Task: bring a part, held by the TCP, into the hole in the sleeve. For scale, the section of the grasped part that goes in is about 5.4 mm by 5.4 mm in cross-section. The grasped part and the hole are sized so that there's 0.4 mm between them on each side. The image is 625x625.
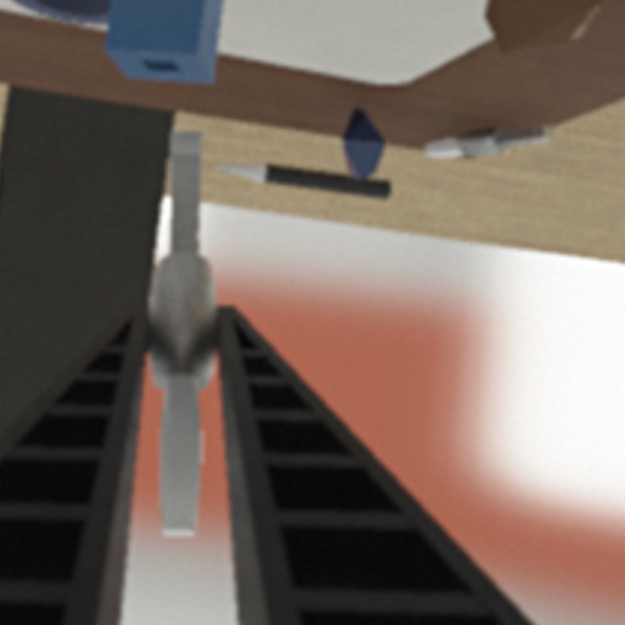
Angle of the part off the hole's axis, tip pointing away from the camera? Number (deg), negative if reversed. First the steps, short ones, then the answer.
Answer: If it were straight, the part would be seen about 77° from end-on
It's seen about 61° from end-on
Its back end leans 77 - 61 = 16° closer to the camera, so its tip points farther from the camera
Final answer: 16
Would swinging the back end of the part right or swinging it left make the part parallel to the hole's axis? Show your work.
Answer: Tip at (186, 138)
50 mm back along its center line: (180, 429)
If it were straight, that would be at (147, 429)
The difference has a component of 29.4 px right
At about 6.27 px/mm, that's 29.4 / 6.27 = 4.7 mm
Its back end leans asin(4.7 / 50) = 5° that way, so its tip points left
Final answer: left
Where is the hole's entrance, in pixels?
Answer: (160, 66)
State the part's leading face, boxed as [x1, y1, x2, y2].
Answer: [170, 130, 202, 146]
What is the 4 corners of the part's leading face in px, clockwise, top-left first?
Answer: (170, 130), (202, 131), (201, 146), (170, 145)
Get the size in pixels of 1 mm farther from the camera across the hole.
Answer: 1.7
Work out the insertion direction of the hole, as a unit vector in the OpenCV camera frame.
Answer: [0.13, -0.98, 0.11]
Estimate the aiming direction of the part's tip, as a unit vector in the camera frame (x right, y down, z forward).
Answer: [0.03, -0.92, 0.38]
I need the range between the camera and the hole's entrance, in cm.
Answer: 16.1 cm
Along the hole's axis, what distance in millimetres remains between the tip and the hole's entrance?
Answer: 12.5 mm
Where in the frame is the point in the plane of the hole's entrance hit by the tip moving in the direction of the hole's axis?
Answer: (195, 68)
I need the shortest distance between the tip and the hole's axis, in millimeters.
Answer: 6.3 mm
